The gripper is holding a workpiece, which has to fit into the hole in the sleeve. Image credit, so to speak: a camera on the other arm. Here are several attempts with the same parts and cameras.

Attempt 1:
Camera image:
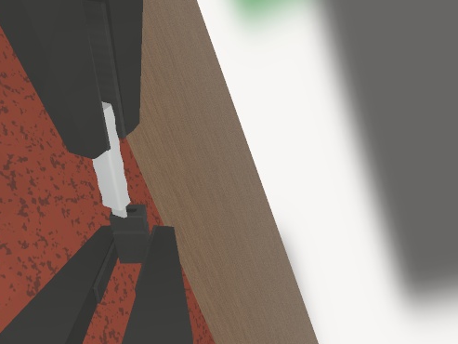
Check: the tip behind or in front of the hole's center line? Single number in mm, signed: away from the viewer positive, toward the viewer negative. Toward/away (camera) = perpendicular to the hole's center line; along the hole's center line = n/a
-1.9
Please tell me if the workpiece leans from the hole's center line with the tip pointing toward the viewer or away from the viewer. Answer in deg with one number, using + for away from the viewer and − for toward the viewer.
0
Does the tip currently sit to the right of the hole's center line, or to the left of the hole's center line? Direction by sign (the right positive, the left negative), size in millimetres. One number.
-2.7
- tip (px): (119,215)
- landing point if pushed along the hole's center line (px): (119,215)

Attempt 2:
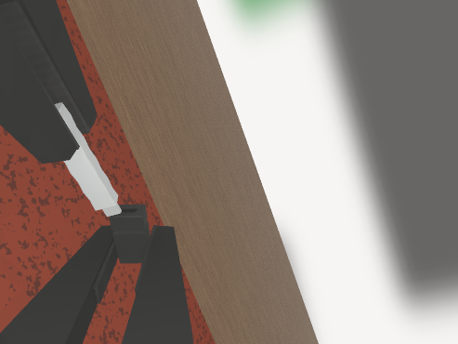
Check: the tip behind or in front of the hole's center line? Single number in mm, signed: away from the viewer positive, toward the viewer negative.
-1.6
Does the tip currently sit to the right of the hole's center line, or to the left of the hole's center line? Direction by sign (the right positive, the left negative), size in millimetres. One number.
-4.3
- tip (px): (113,214)
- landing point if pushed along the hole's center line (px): (114,215)

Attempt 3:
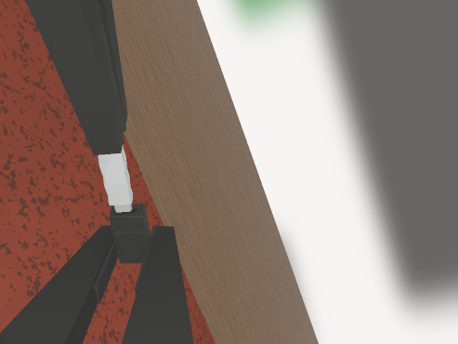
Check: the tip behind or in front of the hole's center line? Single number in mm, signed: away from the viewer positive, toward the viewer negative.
-0.3
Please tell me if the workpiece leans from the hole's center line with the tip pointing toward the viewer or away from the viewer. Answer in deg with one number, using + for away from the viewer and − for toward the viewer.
1
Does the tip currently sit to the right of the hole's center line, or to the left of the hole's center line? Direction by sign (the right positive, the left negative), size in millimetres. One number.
-1.2
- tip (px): (123,211)
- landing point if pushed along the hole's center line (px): (123,211)

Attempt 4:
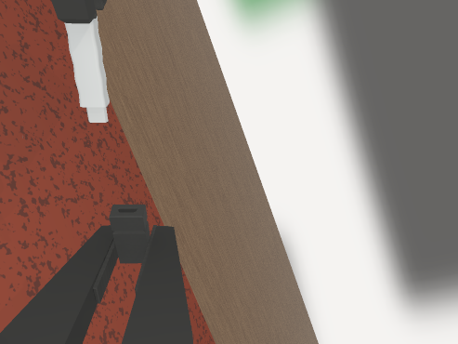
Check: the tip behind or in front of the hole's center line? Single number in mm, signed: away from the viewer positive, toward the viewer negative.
6.0
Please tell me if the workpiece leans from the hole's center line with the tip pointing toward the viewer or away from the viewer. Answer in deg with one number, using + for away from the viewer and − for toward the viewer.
-7
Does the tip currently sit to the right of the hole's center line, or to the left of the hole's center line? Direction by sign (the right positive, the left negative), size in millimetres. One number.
-3.1
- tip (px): (98,122)
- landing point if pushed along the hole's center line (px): (115,200)

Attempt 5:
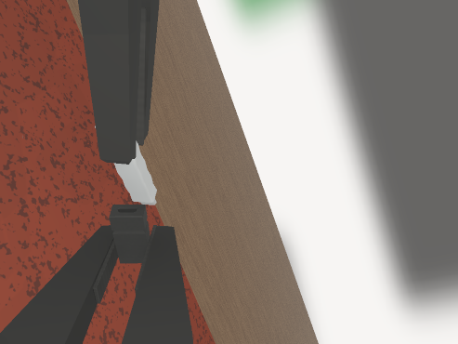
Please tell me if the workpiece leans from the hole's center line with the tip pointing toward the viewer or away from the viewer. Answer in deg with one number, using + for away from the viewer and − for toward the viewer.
16
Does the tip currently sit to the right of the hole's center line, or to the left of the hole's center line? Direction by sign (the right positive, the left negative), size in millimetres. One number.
6.9
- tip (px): (148,203)
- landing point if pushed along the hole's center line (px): (149,207)

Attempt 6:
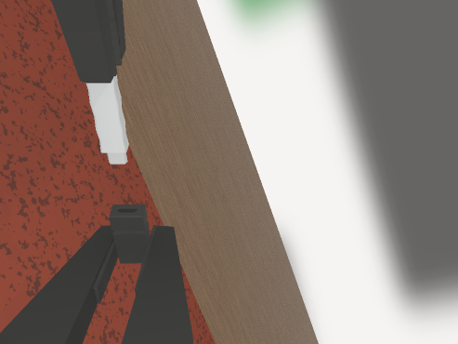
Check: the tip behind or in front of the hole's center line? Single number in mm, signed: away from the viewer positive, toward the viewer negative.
0.0
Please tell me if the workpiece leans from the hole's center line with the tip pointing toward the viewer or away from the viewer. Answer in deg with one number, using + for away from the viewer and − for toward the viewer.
0
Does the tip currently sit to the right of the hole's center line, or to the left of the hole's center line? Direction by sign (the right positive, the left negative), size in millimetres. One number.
0.0
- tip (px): (118,162)
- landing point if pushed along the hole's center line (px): (127,210)

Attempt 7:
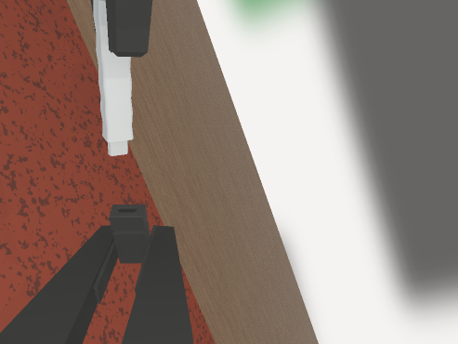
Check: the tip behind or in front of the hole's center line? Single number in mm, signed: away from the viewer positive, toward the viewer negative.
-4.5
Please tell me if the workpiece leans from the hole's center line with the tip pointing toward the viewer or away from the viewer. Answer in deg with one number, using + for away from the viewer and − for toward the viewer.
-6
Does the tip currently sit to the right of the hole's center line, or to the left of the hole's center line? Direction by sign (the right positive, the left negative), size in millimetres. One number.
0.6
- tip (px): (118,154)
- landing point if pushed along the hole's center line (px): (131,218)

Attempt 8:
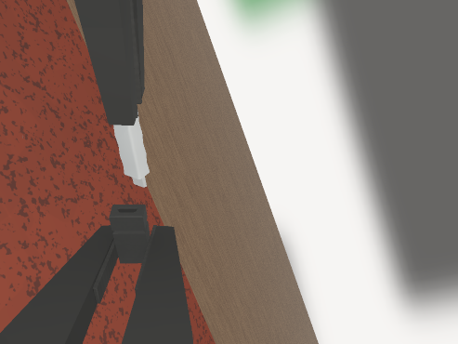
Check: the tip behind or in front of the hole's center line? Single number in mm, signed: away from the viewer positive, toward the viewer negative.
8.1
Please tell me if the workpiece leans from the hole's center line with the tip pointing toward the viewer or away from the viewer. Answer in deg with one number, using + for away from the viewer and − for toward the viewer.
-1
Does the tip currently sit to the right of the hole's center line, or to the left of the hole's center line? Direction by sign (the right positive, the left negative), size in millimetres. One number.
5.2
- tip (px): (139,185)
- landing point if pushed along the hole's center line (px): (140,192)
